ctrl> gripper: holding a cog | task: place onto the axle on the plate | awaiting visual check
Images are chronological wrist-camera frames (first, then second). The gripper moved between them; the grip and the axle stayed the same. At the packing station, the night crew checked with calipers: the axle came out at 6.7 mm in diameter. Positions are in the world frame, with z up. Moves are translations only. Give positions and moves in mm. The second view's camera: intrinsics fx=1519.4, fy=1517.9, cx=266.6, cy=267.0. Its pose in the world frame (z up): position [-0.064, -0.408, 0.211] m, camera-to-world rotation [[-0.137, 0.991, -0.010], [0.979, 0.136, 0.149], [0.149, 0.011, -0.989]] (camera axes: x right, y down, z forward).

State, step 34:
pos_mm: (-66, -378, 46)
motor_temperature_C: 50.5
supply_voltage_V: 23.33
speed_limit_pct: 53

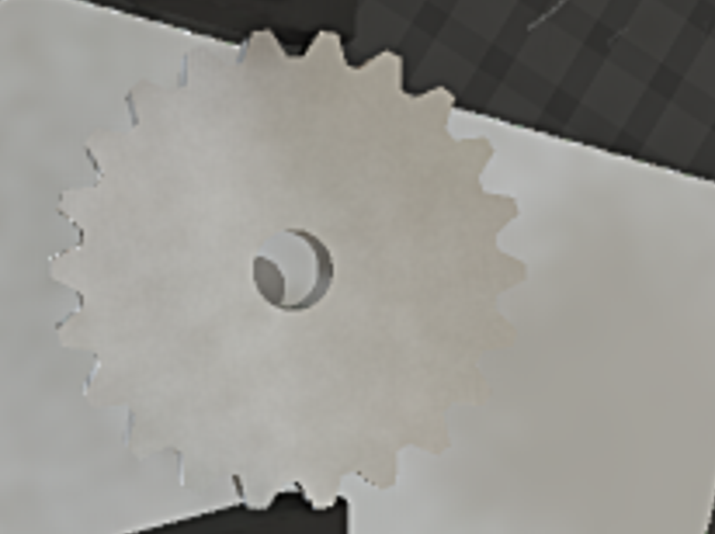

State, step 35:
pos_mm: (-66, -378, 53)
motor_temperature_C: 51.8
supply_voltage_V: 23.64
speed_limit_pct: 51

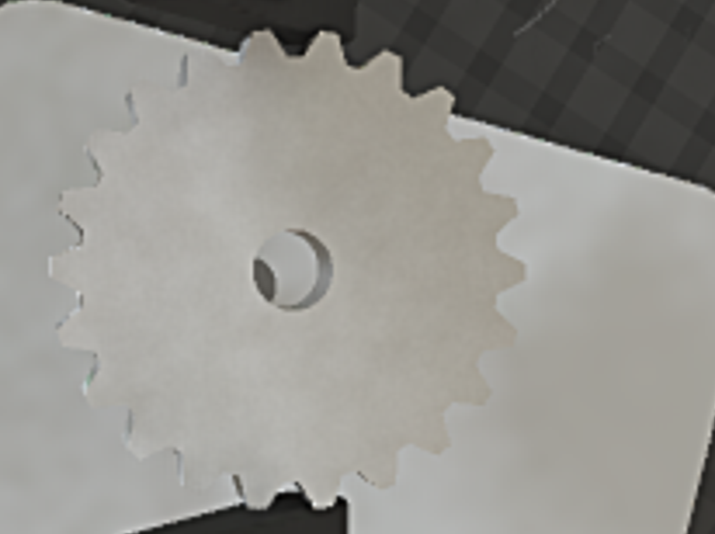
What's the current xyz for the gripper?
(-66, -378, 53)
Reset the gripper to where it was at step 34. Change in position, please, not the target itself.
(0, 0, -7)
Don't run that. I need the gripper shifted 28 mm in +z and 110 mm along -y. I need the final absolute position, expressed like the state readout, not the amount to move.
(-66, -488, 81)
